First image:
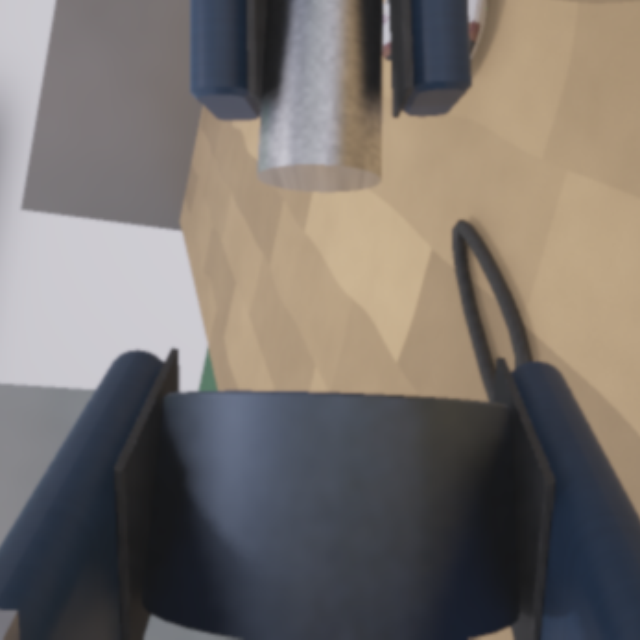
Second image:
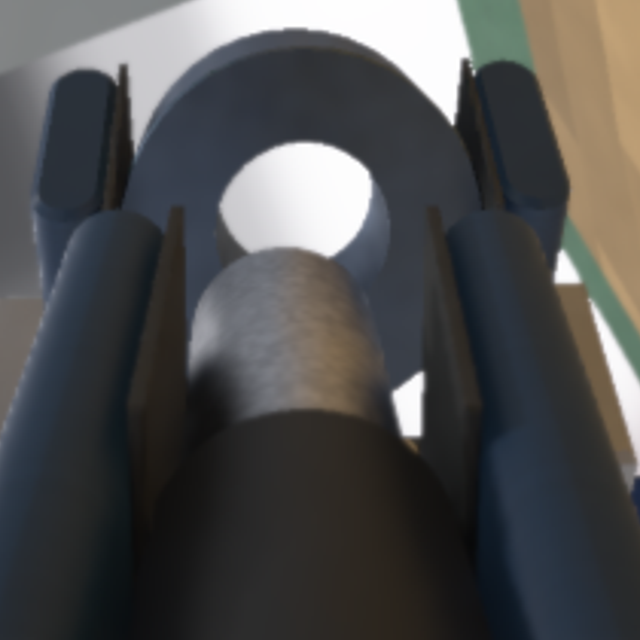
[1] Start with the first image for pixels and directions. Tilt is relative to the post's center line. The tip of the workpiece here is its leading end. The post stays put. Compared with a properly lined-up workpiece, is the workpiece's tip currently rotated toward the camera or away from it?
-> The tip is rotated 5° away from the camera.
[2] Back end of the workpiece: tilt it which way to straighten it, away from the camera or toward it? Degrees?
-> Away from the camera, 5°
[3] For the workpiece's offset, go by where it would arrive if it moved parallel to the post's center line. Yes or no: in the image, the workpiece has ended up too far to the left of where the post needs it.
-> No
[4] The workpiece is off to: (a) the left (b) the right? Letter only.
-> b
